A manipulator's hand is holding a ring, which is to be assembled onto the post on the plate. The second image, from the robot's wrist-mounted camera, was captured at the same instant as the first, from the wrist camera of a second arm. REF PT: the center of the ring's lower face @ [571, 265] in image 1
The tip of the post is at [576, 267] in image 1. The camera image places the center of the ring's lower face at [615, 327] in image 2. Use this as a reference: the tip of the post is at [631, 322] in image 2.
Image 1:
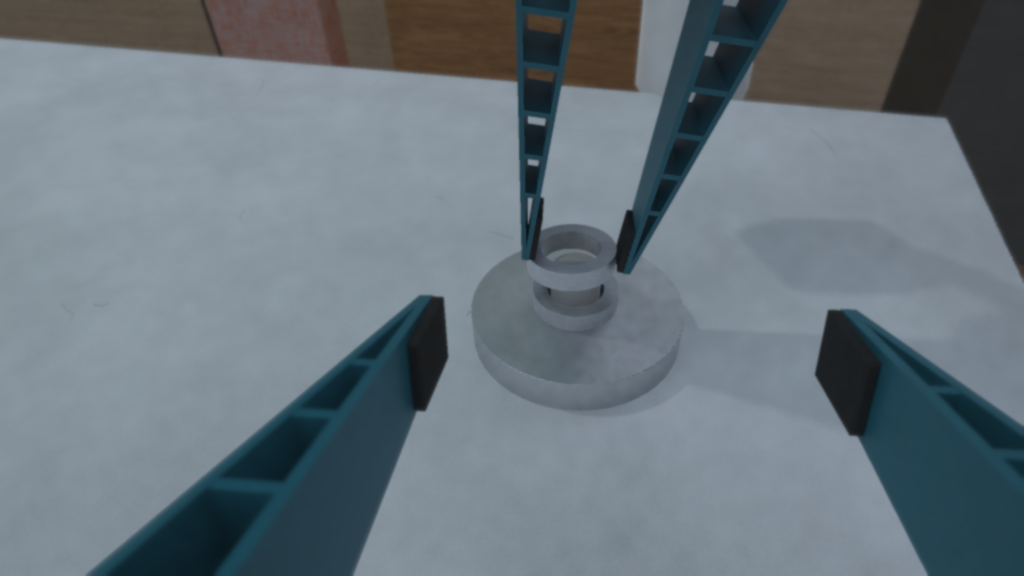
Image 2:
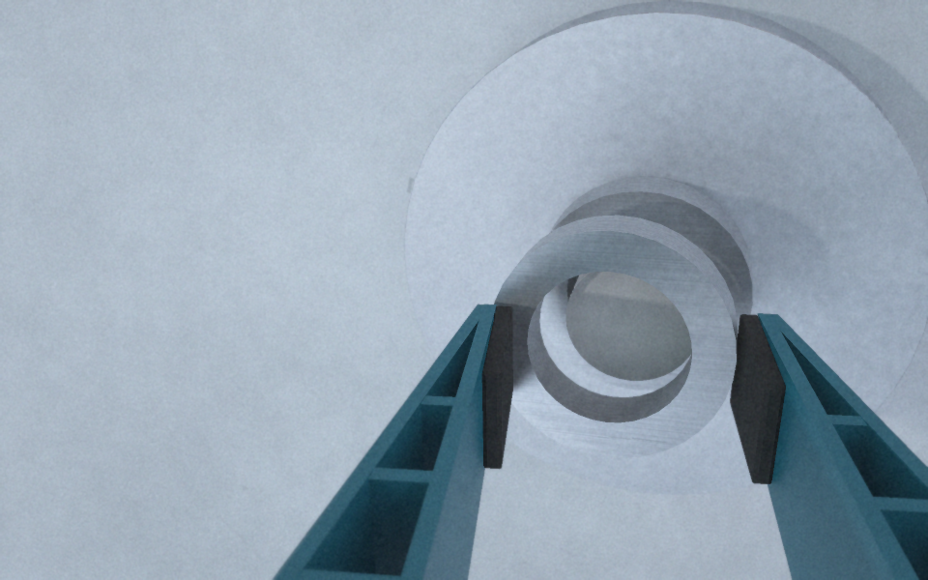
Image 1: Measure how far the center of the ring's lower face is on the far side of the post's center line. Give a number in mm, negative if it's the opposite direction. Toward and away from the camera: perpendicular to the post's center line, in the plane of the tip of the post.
-0.3
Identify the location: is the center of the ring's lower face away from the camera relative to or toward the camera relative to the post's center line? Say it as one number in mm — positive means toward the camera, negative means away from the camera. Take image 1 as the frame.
0.3
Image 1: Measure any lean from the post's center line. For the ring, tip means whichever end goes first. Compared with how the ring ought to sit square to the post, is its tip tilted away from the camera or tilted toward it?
Toward it
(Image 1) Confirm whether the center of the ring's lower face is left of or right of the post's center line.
Left
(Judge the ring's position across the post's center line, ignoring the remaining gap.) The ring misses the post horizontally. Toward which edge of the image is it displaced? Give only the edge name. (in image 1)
left
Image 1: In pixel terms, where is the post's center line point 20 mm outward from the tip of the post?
[577, 223]
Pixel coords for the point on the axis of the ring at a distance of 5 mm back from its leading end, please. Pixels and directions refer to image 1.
[571, 253]
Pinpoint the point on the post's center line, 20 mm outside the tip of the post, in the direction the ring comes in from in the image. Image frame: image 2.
[612, 394]
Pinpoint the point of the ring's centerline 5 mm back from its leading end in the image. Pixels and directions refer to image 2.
[610, 341]
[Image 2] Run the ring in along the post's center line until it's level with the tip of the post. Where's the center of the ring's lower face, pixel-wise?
[617, 322]
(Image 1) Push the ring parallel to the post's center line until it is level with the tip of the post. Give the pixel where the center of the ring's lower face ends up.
[570, 268]
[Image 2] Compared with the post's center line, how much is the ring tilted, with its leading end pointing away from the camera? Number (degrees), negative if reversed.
3
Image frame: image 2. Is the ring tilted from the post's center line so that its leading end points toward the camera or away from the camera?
Away
